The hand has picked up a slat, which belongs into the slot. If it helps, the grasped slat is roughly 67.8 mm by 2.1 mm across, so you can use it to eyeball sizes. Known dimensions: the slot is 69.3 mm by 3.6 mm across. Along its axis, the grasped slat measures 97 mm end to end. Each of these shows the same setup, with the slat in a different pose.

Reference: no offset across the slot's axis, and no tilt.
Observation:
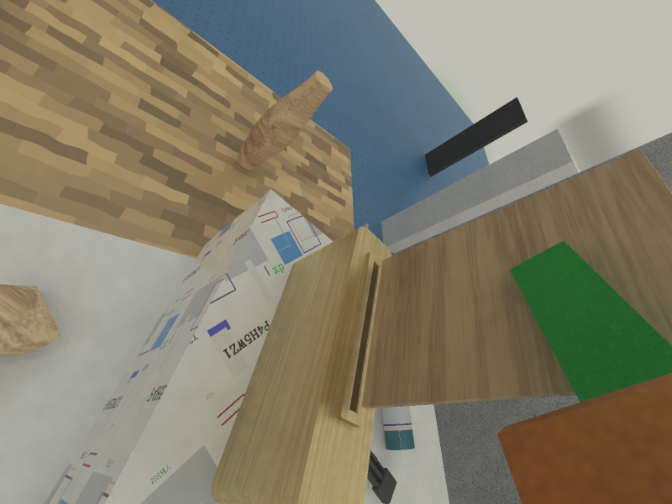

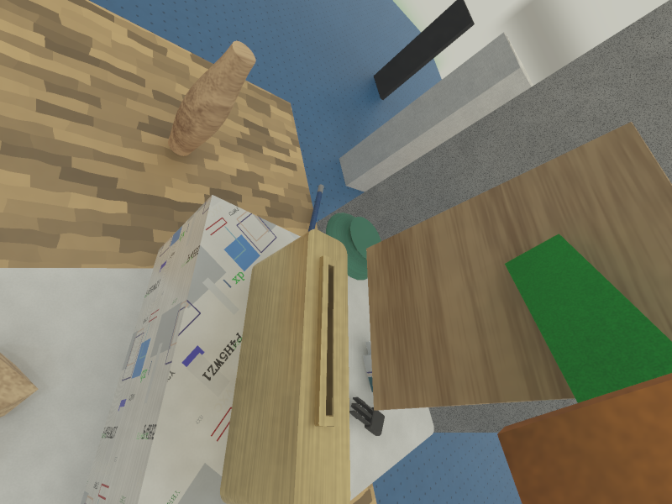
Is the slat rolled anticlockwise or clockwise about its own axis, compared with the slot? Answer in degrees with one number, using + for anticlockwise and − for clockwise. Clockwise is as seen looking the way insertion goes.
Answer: 0.0

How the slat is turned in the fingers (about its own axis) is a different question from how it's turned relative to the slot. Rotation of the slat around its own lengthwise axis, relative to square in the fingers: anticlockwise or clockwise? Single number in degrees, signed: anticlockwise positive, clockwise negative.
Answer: 15.7

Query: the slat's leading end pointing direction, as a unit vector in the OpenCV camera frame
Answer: [-0.70, 0.34, 0.63]

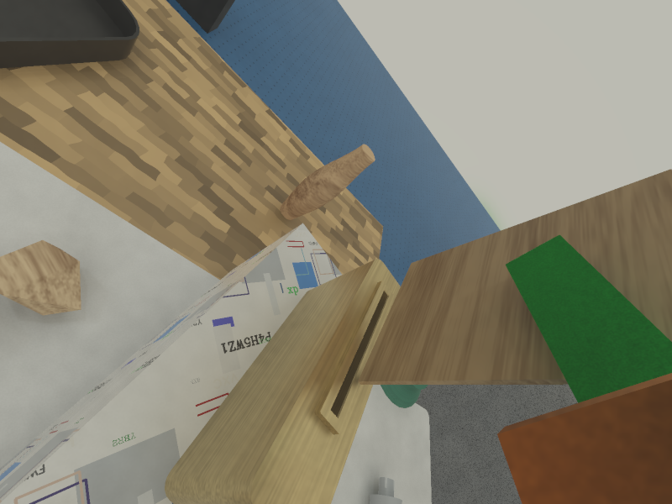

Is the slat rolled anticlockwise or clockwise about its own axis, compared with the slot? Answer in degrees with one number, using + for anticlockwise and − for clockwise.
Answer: 6.2

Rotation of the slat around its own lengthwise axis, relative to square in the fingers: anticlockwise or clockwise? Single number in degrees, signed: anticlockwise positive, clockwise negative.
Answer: -12.7

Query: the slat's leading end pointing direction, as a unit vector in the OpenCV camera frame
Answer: [-0.61, 0.29, 0.74]

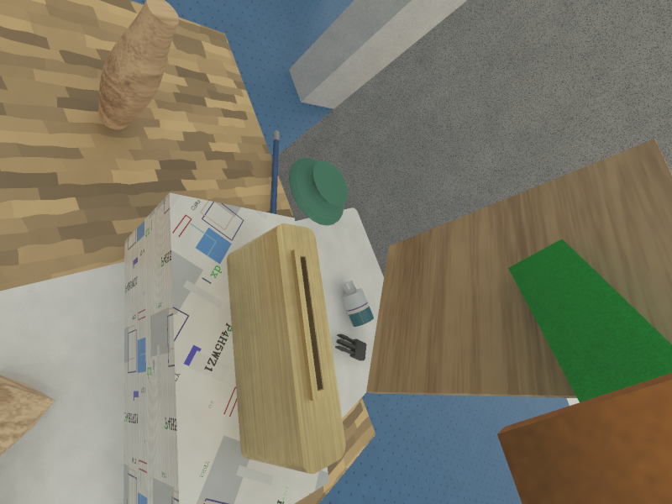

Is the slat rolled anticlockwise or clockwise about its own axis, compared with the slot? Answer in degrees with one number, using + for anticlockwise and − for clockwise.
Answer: -27.3

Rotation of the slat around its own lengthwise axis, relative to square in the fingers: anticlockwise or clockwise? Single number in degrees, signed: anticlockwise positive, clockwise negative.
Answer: 5.1

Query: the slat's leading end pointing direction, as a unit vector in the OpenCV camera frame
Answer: [-0.65, 0.28, 0.71]

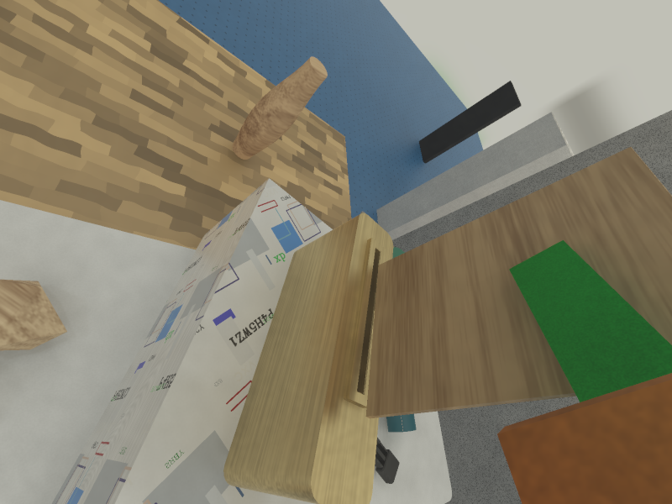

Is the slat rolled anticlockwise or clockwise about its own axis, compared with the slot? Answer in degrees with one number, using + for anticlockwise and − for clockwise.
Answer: -1.0

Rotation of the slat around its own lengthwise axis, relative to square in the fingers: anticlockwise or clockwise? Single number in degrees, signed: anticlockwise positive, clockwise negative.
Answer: 1.5

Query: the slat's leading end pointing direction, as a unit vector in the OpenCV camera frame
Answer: [-0.71, 0.38, 0.60]
